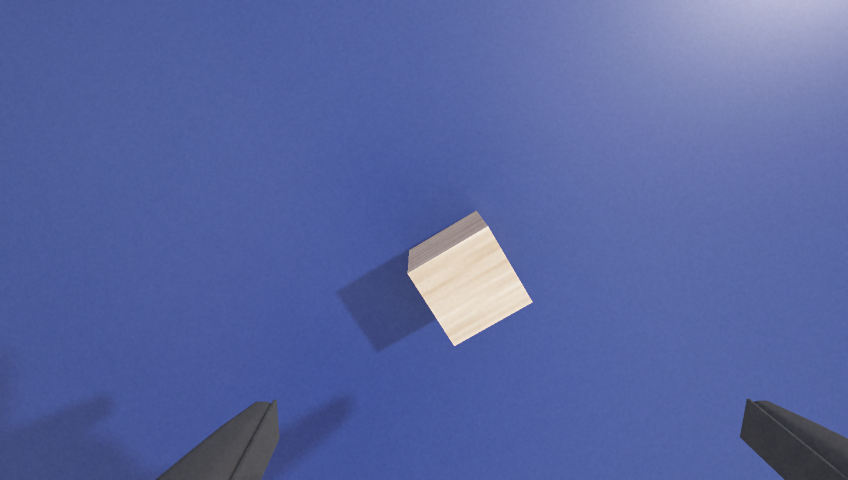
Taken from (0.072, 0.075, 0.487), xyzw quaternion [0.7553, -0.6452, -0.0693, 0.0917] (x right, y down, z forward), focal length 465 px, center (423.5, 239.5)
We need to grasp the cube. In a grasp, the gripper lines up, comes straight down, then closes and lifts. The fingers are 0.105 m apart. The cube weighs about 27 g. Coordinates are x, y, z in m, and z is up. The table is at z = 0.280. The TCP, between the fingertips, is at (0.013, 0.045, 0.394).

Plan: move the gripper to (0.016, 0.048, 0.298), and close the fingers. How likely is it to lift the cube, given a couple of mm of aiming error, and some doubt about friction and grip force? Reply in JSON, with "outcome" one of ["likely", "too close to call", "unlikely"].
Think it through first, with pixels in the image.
Open fingertips: (337, 274) and (584, 274)
Their height above the table: 0.018 m
Way in: clear.
The fingers overlap it by 0.018 m from their tips.
Width at the pads: 0.046 m
Once gripped, the pads press on it about 15° from head-on.
Weight: about 27 g
Center of mass: (466, 274), 0.000 m horizontally from the middle of where it's gripped
The pads can hold that.
Answer: {"outcome": "likely"}

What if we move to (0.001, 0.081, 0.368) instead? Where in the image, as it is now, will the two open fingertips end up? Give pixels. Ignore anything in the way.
(169, 384) and (544, 384)

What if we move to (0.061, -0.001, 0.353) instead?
(492, 207) and (847, 209)

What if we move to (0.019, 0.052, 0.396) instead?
(244, 391) and (725, 391)

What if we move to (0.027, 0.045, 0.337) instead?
(331, 280) and (640, 281)

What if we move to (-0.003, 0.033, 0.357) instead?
(346, 396) and (681, 396)

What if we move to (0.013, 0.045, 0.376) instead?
(298, 378) and (697, 377)
